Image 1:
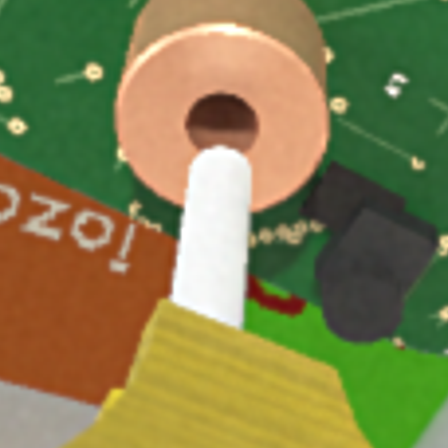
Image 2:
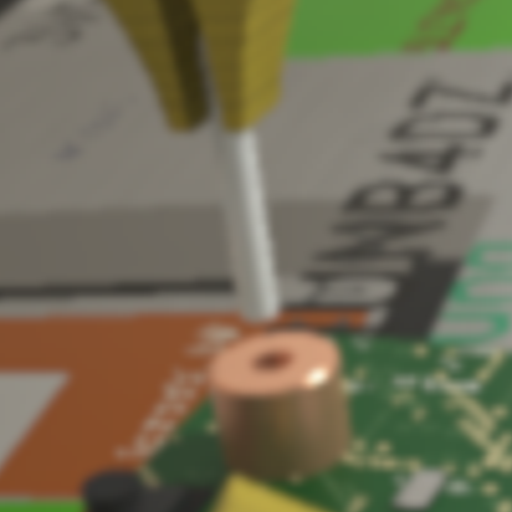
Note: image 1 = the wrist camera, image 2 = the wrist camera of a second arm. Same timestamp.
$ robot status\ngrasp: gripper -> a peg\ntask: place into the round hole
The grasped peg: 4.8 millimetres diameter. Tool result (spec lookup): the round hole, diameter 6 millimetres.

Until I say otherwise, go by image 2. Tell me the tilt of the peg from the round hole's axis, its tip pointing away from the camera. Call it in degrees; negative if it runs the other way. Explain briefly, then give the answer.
If it were straight, the peg would be seen about 66° from end-on
It's seen about 66° from end-on
Its tail end leans 66 - 66 = 0°
Answer: 0

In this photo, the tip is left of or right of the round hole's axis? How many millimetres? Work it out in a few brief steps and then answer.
Tip at (259, 313), round hole at (272, 361)
Gap along the axis ≈ 7.2 mm
Pushed straight in, it lands at (268, 362)
Its miss has a component of 4.5 px left
Scale that way ≈ 7.62 px/mm
Offset = 4.5 / 7.62 = 0.6 mm
Answer: 0.6 mm left

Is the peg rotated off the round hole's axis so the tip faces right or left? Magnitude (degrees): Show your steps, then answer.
Tip at (259, 313)
20 mm back along its center line: (237, 169)
If it were straight, that would be at (234, 169)
The difference has a component of 2.8 px right
At about 8.01 px/mm, that's 2.8 / 8.01 = 0.3 mm
Its tail end leans asin(0.3 / 20) = 1° that way, so its tip points left
Answer: 1 degree left
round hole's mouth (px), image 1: (222, 126)
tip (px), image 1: (221, 175)
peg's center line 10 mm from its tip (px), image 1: (214, 240)
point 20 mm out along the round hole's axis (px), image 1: (209, 256)
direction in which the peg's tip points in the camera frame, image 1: [-0.07, -0.54, 0.84]
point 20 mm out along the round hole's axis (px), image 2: (248, 221)
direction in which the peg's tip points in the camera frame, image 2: [0.07, 0.85, 0.52]
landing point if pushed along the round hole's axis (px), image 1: (225, 132)

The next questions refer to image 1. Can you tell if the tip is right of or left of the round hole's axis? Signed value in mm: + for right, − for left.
0.3

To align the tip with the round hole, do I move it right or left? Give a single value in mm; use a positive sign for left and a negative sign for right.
0.3
